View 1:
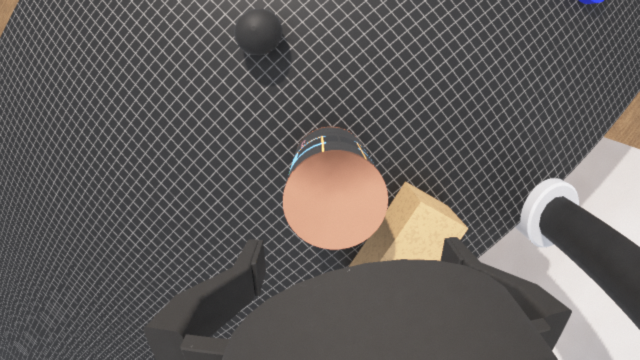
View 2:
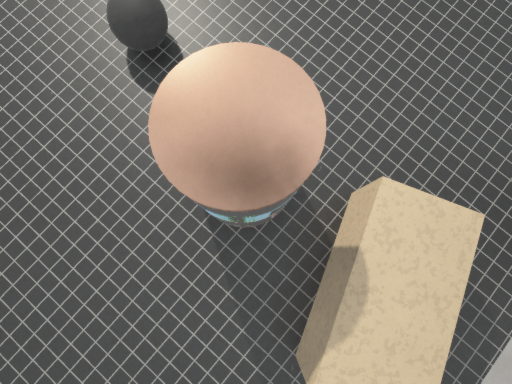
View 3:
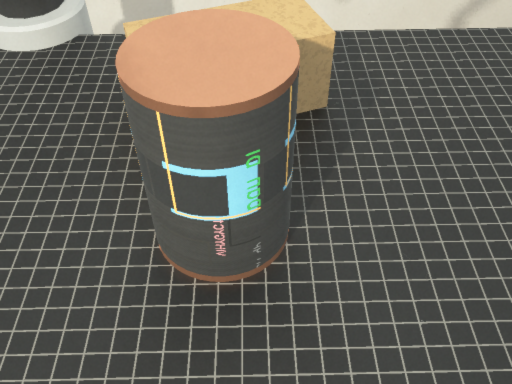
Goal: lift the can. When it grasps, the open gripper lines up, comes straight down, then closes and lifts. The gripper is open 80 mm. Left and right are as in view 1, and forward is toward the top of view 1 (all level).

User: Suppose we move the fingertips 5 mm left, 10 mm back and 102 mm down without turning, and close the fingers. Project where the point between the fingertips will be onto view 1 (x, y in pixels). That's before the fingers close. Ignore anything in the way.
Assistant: (334, 194)

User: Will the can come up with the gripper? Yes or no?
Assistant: Yes

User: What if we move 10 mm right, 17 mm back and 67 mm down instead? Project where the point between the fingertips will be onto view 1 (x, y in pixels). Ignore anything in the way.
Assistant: (358, 224)

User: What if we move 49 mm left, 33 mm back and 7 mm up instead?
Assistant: (249, 320)
